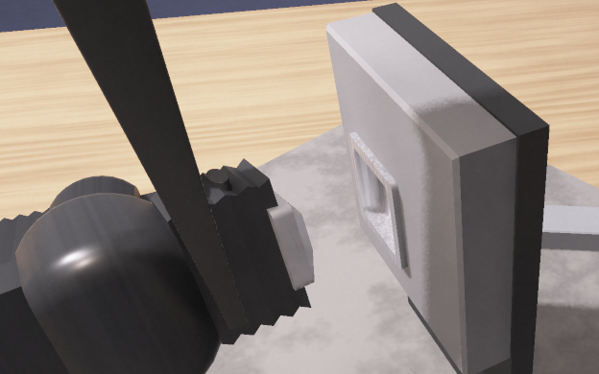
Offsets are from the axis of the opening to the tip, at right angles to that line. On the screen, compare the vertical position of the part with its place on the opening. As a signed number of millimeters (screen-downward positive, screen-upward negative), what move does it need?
+1 mm
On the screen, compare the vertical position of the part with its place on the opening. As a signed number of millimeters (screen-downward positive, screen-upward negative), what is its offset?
-1 mm
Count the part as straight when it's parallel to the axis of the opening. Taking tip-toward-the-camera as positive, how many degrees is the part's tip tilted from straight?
-6 degrees
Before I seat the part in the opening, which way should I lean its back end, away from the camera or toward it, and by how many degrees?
Away from the camera, by 6 degrees.
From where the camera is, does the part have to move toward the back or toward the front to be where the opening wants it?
back
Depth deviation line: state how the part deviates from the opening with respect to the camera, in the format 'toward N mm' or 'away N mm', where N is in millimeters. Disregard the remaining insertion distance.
toward 2 mm
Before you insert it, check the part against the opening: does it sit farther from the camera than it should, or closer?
Closer
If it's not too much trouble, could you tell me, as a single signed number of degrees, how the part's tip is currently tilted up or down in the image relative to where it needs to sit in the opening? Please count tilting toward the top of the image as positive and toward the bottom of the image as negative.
+3°
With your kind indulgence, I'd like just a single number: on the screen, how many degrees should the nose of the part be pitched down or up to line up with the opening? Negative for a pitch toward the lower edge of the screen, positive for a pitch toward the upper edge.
-3°
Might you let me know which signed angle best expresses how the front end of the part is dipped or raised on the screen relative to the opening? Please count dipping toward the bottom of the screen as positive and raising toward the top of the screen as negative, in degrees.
-3°
